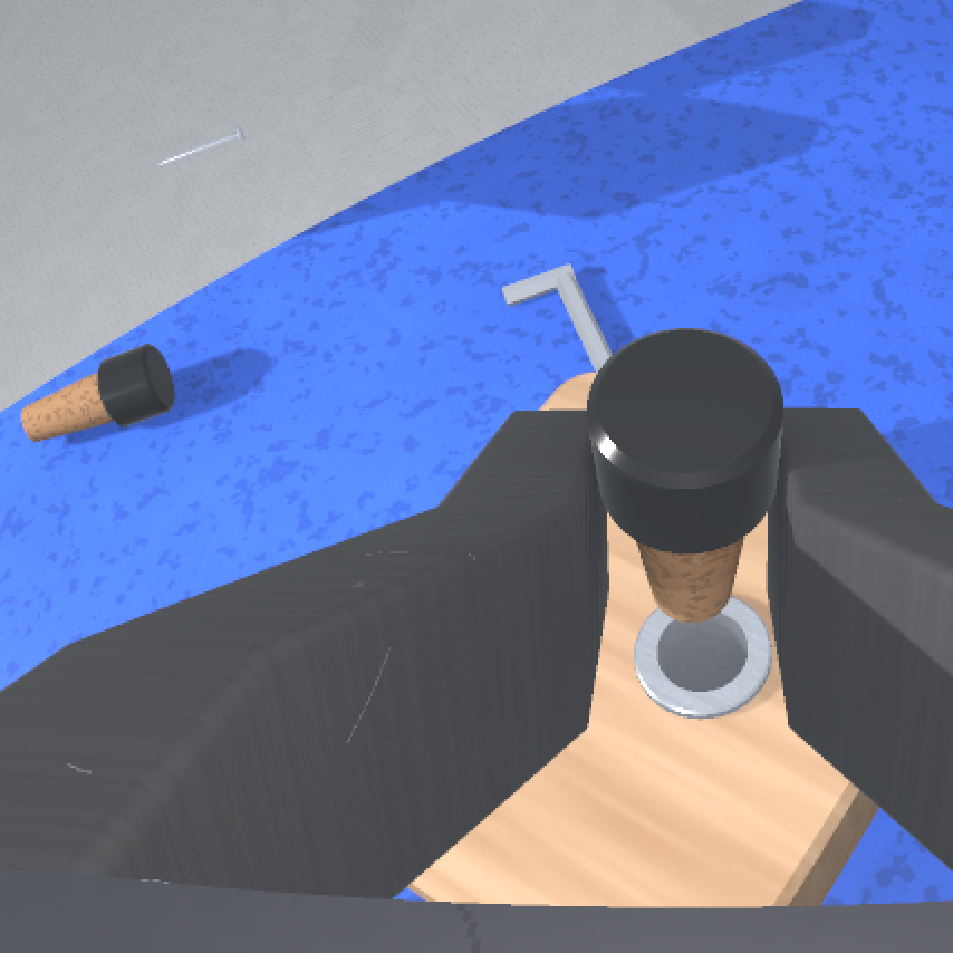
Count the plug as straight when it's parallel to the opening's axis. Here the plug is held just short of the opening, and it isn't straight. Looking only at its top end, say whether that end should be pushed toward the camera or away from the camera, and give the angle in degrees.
Away from the camera, 4°
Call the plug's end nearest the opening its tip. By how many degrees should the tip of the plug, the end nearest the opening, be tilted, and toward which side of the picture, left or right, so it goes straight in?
3° to the right
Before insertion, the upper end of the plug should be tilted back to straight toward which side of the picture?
Left
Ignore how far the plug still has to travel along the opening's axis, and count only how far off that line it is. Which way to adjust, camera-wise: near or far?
Far.
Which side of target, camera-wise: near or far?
Near.
